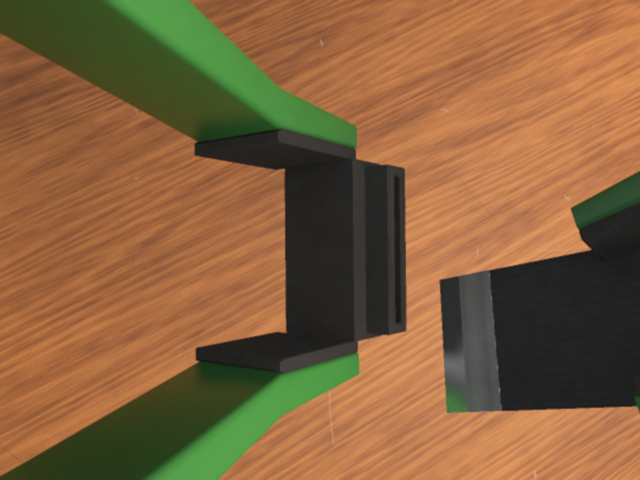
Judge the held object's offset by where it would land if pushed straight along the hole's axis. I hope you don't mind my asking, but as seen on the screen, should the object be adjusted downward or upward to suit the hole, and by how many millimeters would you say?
Upward, 16.3 mm
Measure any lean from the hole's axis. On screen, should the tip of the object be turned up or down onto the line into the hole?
up
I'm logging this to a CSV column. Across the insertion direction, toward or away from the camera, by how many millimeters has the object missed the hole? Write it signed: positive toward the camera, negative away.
-10.9
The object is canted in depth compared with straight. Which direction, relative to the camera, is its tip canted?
Away from the camera
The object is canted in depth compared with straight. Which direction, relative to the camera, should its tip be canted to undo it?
Toward the camera
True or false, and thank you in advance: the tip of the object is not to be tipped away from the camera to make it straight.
True
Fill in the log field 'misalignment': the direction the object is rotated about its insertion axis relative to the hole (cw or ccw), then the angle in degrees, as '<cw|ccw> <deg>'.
cw 17
